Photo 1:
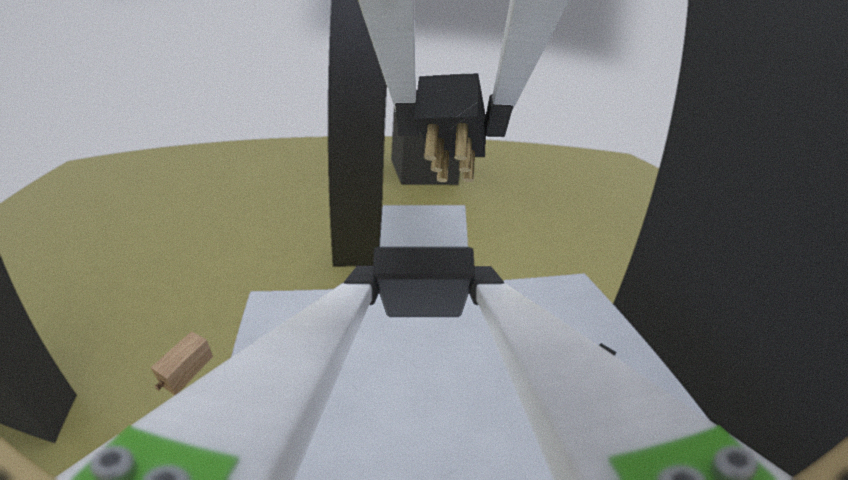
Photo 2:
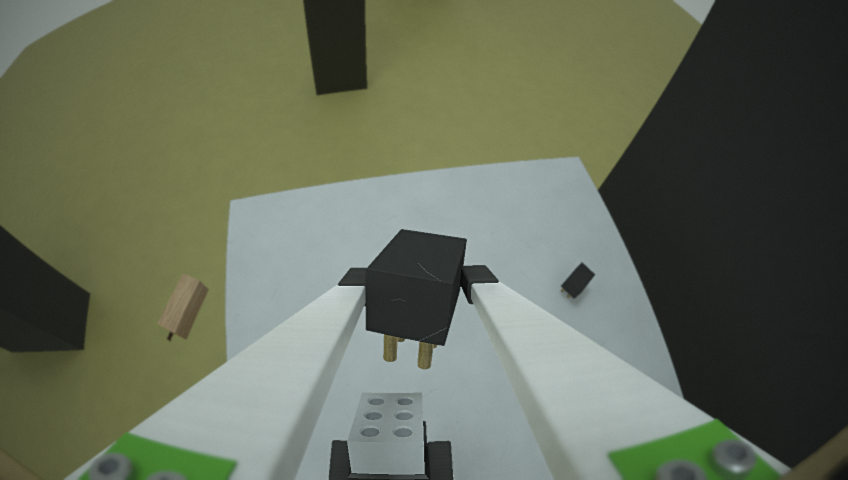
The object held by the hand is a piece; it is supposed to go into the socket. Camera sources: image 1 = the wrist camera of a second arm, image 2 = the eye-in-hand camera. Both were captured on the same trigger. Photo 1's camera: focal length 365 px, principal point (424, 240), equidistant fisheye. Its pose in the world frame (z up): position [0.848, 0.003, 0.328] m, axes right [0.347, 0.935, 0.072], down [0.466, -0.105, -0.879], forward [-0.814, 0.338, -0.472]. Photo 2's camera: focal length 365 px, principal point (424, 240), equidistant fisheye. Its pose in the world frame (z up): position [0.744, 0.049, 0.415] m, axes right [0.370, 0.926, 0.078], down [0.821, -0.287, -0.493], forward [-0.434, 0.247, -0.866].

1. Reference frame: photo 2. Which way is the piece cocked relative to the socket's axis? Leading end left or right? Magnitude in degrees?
4° left
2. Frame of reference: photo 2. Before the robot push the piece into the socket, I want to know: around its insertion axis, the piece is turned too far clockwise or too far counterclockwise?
Too far clockwise
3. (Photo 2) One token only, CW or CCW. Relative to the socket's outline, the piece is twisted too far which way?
CW
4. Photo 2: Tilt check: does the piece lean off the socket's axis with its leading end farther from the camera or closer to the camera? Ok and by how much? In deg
18° farther
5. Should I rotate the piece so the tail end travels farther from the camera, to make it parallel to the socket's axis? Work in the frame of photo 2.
Yes
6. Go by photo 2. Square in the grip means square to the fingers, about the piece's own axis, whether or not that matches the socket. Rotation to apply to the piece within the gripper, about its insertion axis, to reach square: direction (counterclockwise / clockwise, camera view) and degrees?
counterclockwise, 14°
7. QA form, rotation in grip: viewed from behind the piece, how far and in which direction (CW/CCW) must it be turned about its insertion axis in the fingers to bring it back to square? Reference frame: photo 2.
14° CCW
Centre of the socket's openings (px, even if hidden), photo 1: (424, 234)
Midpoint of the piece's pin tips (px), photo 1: (450, 169)
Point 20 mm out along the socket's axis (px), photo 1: (424, 190)
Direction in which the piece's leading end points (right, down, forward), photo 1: [-0.09, 0.98, -0.19]
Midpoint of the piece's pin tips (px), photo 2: (415, 341)
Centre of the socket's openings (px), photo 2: (388, 414)
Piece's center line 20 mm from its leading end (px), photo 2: (419, 294)
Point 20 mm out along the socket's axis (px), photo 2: (386, 369)
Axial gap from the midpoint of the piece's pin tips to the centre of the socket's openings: 31.2 mm
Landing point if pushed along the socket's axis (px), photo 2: (417, 414)
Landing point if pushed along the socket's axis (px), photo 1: (453, 235)
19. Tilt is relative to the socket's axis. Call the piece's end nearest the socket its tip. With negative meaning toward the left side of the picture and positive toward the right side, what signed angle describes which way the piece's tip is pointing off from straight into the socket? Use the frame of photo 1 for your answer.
-6°
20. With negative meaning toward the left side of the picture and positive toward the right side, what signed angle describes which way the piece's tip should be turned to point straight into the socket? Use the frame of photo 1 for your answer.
+6°
